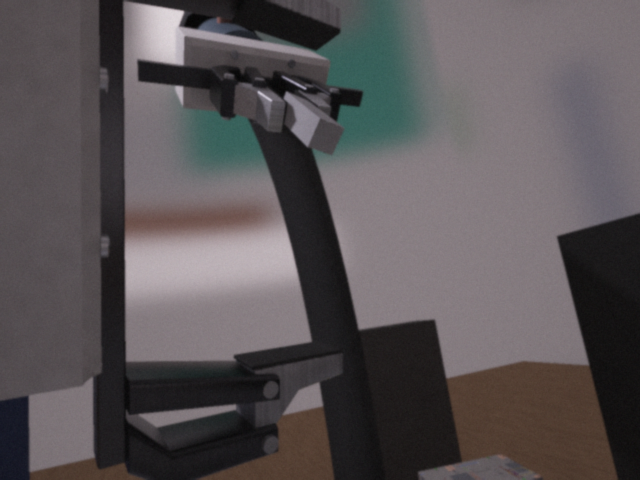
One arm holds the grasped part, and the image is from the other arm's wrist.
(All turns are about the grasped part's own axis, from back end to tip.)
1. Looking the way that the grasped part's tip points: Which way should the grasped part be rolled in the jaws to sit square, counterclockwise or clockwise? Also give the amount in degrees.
Clockwise, 14 degrees
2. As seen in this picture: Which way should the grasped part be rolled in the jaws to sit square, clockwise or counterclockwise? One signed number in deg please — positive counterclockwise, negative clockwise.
14
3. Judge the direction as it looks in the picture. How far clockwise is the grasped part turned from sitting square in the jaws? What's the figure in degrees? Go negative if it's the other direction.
14
